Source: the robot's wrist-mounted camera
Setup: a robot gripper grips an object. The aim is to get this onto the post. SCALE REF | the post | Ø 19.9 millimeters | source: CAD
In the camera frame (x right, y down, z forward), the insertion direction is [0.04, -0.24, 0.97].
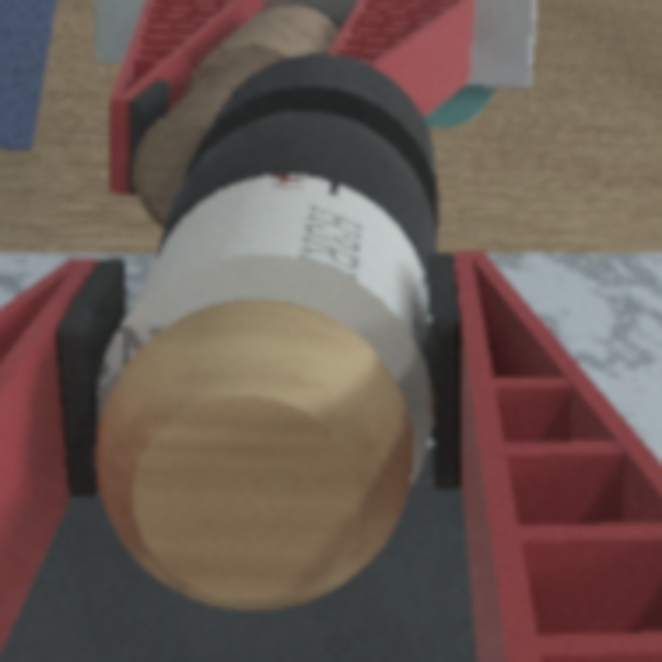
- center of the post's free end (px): (198, 180)
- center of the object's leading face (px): (320, 165)
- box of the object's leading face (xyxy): [206, 52, 434, 273]
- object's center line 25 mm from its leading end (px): (308, 220)
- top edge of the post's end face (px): (196, 126)
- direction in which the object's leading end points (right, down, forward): [-0.02, -0.25, 0.97]
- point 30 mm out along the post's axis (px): (146, 246)
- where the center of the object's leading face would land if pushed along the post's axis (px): (325, 155)
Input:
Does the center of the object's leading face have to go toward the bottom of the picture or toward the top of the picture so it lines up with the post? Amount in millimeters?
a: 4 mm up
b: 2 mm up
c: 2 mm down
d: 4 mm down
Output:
d
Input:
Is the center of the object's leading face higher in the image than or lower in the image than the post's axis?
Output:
higher
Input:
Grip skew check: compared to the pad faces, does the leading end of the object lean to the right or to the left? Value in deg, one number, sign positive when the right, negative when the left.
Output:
0
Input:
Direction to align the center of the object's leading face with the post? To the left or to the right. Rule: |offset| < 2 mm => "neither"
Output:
left
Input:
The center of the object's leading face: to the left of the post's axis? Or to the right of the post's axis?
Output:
right
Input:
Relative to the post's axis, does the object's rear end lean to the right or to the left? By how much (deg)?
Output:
4° right
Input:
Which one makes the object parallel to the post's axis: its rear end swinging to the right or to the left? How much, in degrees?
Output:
4° left
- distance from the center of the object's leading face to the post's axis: 19 mm
